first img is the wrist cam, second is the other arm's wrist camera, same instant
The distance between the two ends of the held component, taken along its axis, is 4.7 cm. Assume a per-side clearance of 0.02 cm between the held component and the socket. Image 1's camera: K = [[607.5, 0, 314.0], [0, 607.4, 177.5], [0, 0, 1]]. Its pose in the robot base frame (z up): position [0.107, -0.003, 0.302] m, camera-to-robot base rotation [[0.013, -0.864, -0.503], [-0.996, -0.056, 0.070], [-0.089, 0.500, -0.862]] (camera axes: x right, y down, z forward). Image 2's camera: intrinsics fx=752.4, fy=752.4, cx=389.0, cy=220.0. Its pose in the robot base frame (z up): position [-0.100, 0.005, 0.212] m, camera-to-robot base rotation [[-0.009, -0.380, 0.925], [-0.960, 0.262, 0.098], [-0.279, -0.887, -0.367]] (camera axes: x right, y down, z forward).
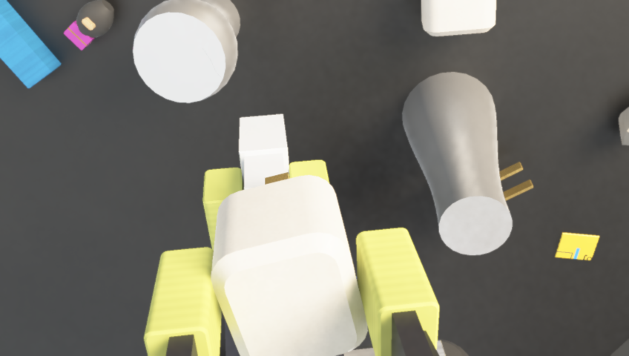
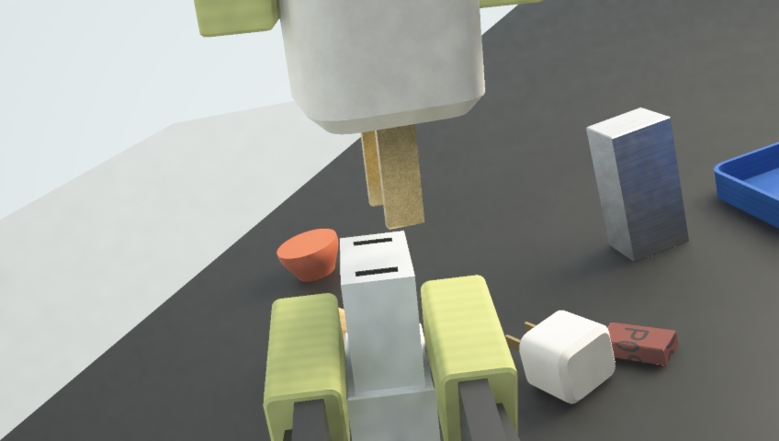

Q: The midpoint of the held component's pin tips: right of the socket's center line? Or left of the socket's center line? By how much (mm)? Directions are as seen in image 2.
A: Right, 4 mm

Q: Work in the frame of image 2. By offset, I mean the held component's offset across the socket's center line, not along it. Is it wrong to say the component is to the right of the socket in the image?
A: No

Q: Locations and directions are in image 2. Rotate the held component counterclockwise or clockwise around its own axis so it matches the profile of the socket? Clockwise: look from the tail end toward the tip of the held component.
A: Clockwise

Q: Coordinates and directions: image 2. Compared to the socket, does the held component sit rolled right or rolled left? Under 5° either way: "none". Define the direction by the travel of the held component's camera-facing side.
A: Right

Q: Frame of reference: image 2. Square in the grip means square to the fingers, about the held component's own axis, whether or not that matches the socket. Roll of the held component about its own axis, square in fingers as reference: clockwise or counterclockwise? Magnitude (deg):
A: Counterclockwise, 10°

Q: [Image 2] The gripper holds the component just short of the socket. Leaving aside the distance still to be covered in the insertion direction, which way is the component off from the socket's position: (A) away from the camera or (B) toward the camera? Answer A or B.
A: A
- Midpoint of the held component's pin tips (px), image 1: (283, 196)
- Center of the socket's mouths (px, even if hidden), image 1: (268, 216)
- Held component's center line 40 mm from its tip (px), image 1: (291, 291)
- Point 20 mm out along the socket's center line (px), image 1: (270, 258)
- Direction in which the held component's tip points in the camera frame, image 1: [-0.09, -0.47, 0.88]
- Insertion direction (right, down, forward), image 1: [-0.10, -0.47, 0.87]
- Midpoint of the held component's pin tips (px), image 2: (395, 213)
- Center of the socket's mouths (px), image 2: (374, 255)
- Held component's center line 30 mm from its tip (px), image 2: (376, 38)
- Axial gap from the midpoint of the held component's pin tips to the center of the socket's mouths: 4 mm
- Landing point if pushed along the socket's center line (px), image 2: (397, 234)
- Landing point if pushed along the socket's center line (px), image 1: (282, 189)
